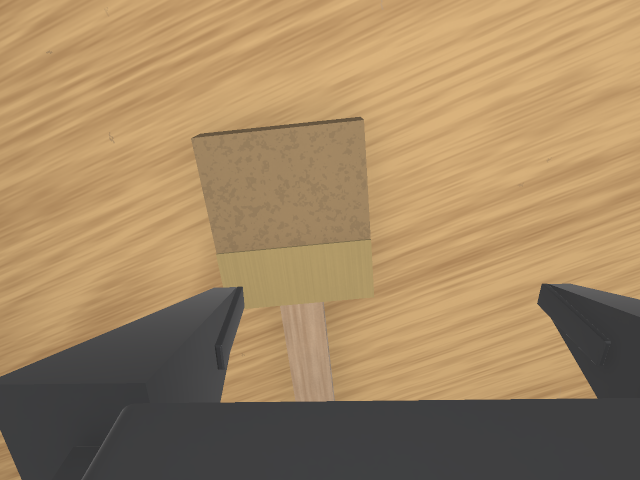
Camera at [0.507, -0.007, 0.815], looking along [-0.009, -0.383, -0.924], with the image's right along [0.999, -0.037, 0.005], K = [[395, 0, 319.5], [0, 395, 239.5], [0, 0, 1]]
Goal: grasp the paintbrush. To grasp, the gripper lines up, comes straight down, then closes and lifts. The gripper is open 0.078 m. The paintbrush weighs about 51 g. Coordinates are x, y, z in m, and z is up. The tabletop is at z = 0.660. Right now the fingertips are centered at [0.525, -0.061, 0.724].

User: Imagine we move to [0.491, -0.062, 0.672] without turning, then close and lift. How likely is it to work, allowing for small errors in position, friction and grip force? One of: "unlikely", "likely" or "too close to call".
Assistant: too close to call

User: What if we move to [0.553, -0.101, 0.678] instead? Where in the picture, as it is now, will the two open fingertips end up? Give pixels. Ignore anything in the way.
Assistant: [343, 319] and [532, 317]

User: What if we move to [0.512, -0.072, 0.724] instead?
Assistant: [202, 331] and [485, 328]
